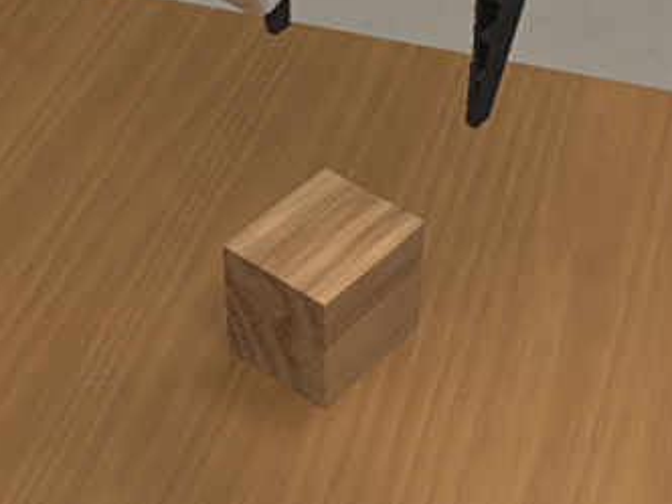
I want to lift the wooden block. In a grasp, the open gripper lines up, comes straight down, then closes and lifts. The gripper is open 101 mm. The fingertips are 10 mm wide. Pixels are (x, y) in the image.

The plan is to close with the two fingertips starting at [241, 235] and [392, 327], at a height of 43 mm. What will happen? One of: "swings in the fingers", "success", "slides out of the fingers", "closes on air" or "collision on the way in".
success
